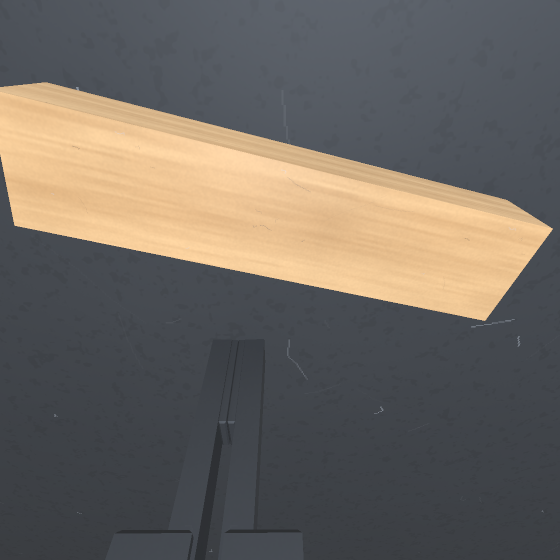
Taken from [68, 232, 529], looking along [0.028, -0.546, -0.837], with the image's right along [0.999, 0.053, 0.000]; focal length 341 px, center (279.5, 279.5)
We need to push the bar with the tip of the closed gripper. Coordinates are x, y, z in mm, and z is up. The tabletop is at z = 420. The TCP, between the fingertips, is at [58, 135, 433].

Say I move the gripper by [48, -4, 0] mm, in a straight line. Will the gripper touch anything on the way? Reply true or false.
false

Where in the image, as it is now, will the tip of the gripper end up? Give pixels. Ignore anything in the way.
[359, 362]

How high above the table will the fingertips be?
13 mm

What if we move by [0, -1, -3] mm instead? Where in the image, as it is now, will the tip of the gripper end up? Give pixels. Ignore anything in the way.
[240, 345]
